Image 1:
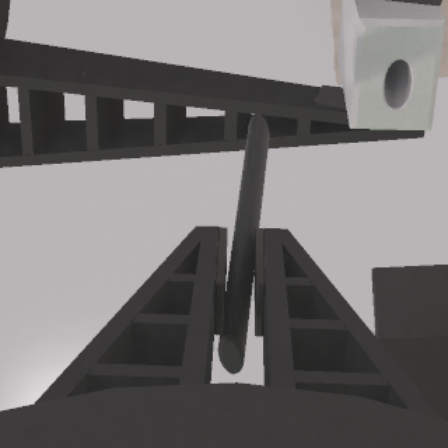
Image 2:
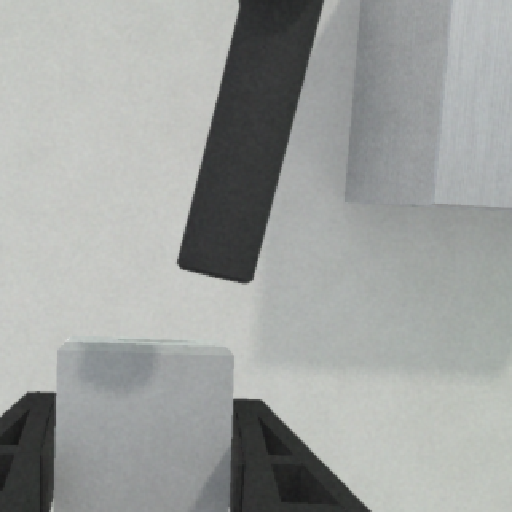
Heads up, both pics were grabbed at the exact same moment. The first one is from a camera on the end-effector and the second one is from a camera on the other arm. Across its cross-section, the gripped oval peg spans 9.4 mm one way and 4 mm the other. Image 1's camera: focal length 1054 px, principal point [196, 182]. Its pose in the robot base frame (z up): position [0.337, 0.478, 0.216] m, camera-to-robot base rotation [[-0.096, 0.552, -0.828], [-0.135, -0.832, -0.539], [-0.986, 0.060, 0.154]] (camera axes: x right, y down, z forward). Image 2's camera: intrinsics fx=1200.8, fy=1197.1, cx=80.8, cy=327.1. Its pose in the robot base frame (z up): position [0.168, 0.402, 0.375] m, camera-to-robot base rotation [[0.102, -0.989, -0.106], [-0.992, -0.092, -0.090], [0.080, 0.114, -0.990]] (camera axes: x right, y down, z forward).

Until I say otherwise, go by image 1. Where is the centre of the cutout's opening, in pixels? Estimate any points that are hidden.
[397, 85]
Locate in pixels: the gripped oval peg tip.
[259, 131]
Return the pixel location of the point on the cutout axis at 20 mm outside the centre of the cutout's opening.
[410, 130]
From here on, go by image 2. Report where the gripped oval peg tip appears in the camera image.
[213, 276]
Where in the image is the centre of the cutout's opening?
[156, 340]
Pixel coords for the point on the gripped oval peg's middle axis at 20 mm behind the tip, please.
[255, 110]
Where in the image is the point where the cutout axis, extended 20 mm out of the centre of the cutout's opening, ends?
[160, 199]
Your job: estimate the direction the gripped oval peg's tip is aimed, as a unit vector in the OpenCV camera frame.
[-0.23, 0.96, 0.14]
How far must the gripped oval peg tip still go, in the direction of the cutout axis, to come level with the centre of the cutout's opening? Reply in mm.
9.7 mm
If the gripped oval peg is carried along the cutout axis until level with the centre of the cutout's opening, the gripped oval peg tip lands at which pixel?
[210, 357]
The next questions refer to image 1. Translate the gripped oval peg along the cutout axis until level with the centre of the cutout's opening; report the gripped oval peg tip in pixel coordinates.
[259, 109]
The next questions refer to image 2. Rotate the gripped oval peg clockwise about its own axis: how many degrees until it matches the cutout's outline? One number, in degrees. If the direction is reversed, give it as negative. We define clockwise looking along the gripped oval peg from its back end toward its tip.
6
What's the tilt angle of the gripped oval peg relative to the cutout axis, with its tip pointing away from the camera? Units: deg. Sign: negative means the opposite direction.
4
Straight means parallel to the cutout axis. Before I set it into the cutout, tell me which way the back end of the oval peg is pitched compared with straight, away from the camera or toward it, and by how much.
Toward the camera by 4°
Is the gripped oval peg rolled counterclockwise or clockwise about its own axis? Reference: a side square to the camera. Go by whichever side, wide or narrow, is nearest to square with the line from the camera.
counterclockwise
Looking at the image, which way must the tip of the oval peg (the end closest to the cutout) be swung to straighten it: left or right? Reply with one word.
right
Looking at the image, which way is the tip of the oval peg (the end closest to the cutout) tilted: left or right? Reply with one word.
left
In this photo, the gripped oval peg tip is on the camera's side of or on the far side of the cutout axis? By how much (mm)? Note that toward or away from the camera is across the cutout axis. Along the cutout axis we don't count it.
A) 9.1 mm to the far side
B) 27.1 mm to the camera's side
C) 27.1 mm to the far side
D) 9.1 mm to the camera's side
B
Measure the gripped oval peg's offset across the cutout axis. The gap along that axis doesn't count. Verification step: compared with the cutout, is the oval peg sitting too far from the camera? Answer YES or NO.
NO
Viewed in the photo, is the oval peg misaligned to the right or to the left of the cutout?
Right
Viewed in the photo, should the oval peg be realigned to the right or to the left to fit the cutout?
Left
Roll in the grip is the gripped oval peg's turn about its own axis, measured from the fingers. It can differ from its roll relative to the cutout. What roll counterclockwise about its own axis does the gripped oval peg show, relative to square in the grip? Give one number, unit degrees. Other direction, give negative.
6
